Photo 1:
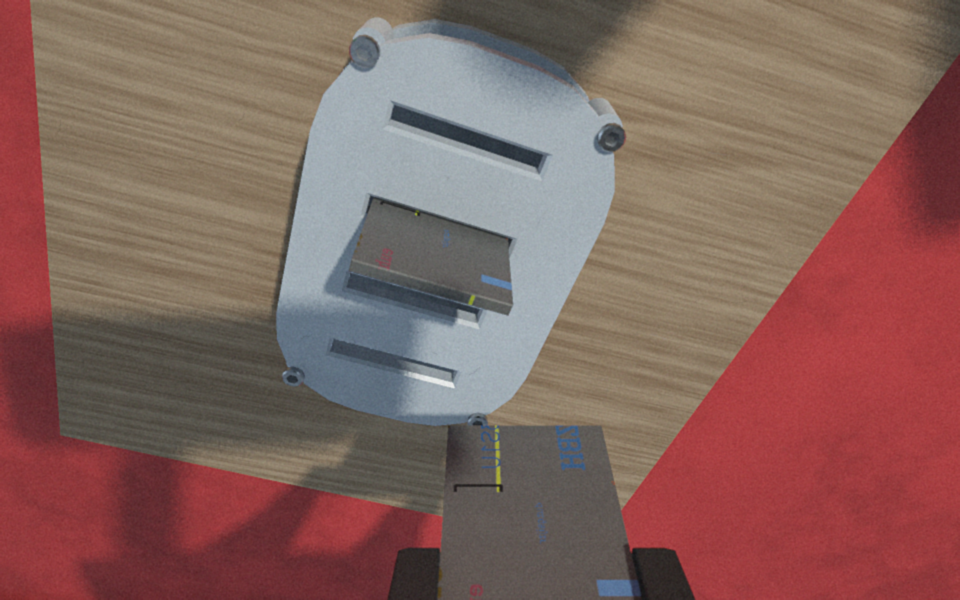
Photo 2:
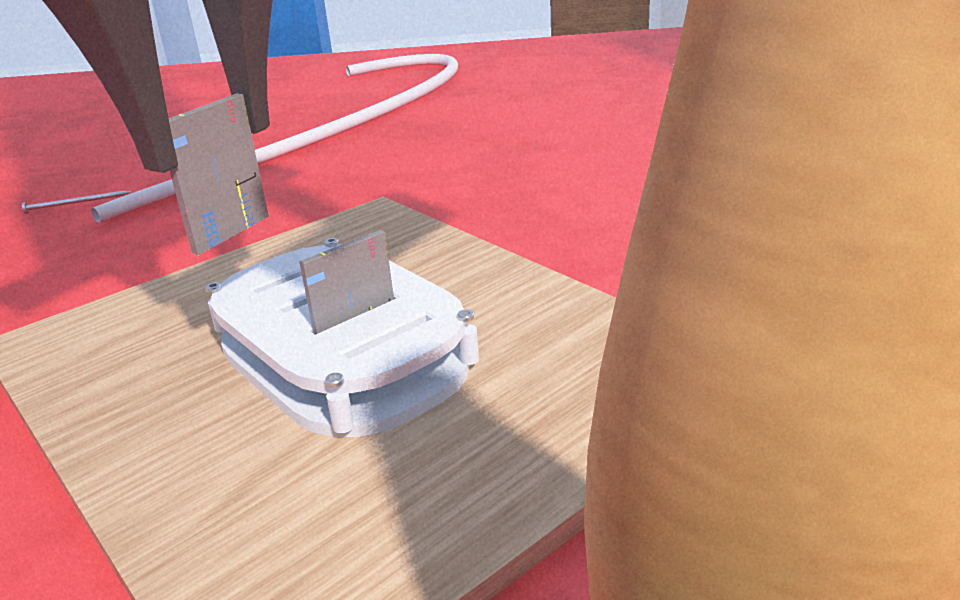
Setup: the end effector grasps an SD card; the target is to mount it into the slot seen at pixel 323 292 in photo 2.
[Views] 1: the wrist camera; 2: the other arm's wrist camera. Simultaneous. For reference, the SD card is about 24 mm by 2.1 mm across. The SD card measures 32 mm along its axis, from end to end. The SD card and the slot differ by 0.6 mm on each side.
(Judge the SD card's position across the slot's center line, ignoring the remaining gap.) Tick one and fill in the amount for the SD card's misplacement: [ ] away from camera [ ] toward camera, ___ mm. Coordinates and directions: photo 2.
Toward camera, 6.6 mm

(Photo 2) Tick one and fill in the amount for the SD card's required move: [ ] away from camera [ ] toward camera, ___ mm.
Away from camera, 6.6 mm

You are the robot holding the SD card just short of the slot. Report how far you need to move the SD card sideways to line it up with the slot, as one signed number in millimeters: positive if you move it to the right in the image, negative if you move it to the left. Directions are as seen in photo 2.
+19.5 mm

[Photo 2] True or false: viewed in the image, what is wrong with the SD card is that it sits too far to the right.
False

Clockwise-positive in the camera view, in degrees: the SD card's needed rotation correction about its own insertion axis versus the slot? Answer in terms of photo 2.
19°
